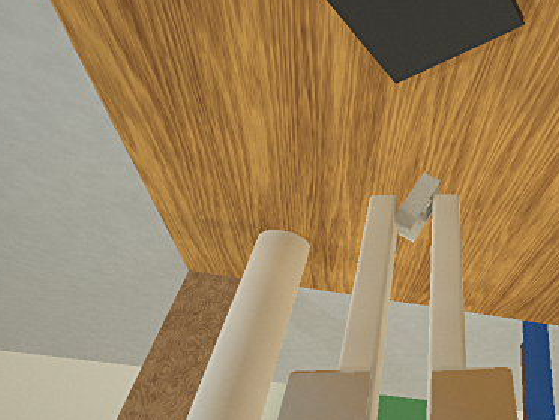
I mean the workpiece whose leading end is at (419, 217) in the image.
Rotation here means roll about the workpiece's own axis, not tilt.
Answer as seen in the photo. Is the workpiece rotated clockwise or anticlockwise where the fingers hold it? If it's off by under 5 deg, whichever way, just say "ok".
Clockwise

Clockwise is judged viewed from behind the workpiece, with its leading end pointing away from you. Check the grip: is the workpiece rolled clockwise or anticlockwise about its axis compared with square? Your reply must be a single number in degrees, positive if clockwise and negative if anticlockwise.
29.4

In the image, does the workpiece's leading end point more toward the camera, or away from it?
Away
